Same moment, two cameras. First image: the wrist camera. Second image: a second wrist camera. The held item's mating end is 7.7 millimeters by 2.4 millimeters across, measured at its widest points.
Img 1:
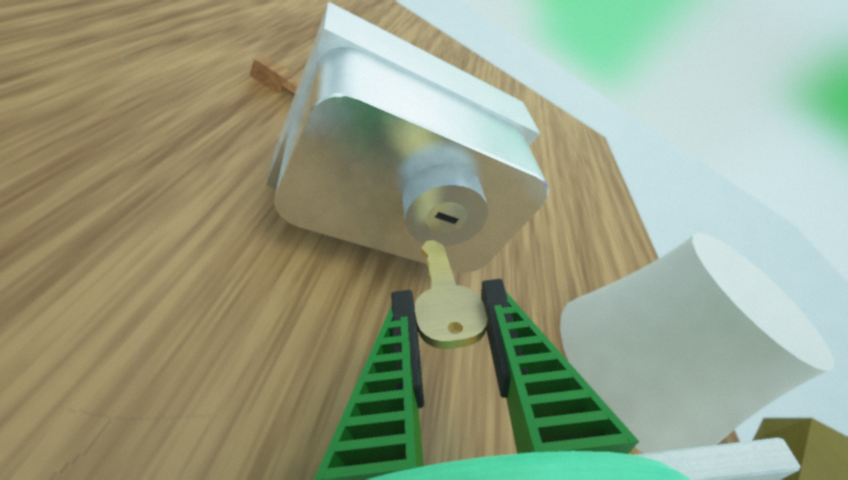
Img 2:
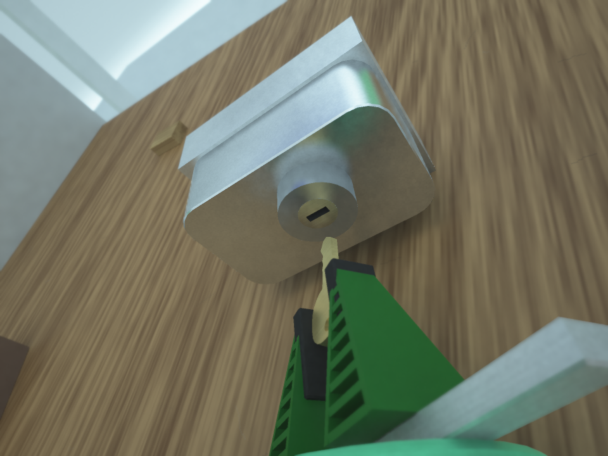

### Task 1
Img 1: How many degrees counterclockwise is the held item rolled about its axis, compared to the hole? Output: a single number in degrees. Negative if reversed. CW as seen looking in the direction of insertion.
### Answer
29

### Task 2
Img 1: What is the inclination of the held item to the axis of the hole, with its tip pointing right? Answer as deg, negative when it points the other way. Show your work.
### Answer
Tip at (429, 243)
30 mm back along its center line: (449, 312)
If it were straight, that would be at (442, 320)
The difference has a component of 8.8 px right
At about 3.6 px/mm, that's 8.8 / 3.6 = 2.4 mm
Its rear end leans asin(2.4 / 30) = 5° that way, so its tip points left
Answer: -5

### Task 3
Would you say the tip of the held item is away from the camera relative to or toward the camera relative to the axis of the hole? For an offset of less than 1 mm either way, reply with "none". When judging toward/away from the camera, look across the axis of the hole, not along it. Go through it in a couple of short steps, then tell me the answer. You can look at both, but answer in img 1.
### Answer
Img 1: tip at (429, 243), hole at (446, 218)
Img 2: tip at (327, 240), hole at (317, 214)
Let g be the gap along the axis, d the offset away from img 1's camera, and s the offset to the right in img 1
s ≈ -7.0 mm
In img 1 it looks 7.0 mm out along the axis: 0.69 g + 0.72 d + 0.03 s = 7.0
In img 2 it looks 2.2 mm across the axis (right is positive): 0.91 d + 0.41 s = 2.2
Solving: g = 4.6 mm, d = 5.6 mm
Answer: Away

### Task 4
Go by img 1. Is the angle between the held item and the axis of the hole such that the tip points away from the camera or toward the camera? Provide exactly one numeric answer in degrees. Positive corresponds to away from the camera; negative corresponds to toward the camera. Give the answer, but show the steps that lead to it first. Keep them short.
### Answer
If it were straight, the held item would be seen about 47° from end-on
It's seen about 41° from end-on
Its rear end leans 47 - 41 = 6° toward the camera, so its tip points away from the camera
Answer: 6

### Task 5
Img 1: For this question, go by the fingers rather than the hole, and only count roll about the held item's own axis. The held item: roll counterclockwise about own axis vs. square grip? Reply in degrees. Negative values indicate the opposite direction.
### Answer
-4

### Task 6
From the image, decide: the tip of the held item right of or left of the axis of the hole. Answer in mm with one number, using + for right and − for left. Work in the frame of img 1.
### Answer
-7.0

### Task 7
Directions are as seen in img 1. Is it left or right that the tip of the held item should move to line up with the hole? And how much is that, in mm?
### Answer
Right, 7.0 mm
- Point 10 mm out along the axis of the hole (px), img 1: (451, 239)
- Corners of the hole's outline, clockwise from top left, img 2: (305, 217), (325, 206), (330, 211), (310, 221)
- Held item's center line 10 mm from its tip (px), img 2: (329, 259)
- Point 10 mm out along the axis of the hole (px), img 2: (320, 234)
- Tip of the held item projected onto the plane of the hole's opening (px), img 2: (326, 230)
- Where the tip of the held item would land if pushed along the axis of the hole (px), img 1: (428, 233)

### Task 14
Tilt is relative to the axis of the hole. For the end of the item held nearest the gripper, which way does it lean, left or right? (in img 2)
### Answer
left

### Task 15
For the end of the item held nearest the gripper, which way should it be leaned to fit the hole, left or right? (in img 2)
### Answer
right

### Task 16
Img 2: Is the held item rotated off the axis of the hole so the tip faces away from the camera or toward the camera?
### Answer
Away
